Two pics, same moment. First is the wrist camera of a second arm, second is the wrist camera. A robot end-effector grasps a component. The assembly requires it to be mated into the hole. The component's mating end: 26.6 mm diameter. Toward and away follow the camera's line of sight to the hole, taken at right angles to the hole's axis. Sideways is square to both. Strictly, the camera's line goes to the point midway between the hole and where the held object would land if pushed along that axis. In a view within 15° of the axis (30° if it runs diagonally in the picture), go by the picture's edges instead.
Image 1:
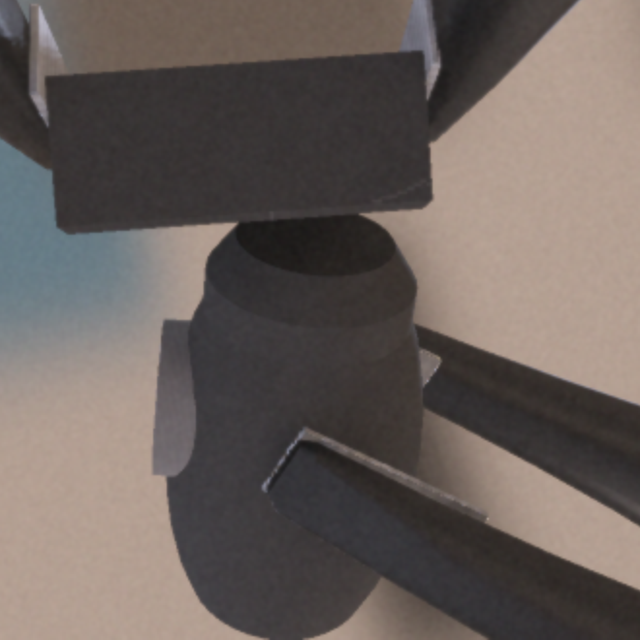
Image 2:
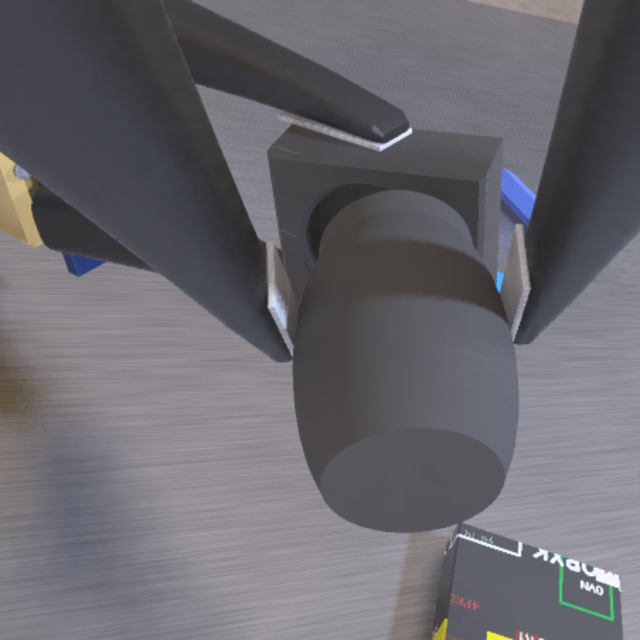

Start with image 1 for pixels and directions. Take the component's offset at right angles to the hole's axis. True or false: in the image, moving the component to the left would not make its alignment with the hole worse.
True
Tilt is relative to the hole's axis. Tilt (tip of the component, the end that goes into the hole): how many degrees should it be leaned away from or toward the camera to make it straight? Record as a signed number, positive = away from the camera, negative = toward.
19°
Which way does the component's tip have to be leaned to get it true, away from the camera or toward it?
Away
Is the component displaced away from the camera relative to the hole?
Yes
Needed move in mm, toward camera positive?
6.8 mm
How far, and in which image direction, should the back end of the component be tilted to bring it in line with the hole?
9° to the right
